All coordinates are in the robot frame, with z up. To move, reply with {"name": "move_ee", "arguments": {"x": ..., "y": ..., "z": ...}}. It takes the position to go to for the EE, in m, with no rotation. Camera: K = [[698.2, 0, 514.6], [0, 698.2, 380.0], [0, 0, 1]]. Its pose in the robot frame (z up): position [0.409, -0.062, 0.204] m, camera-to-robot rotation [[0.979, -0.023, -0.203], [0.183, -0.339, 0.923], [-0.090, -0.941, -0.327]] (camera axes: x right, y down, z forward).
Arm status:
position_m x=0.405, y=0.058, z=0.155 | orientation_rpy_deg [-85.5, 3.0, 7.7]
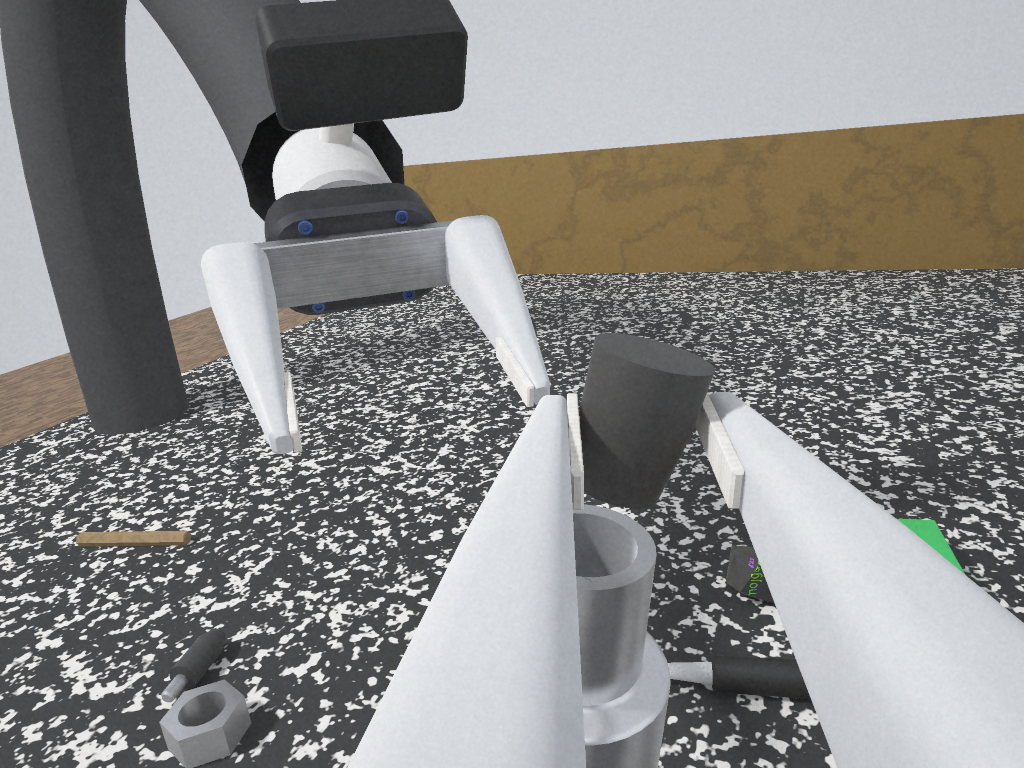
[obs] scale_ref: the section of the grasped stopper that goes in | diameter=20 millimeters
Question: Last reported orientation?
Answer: [-85.5, 3.0, 7.7]
